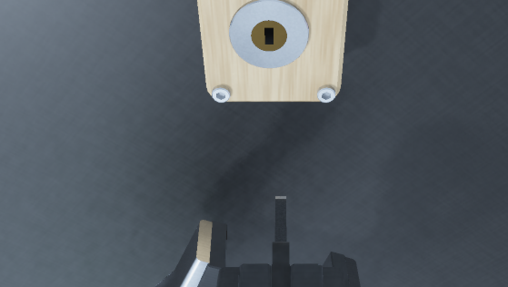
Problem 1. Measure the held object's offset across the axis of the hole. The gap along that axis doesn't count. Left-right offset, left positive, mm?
-4 mm

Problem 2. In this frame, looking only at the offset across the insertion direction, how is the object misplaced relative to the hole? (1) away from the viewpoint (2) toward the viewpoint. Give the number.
2

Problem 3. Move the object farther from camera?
Yes
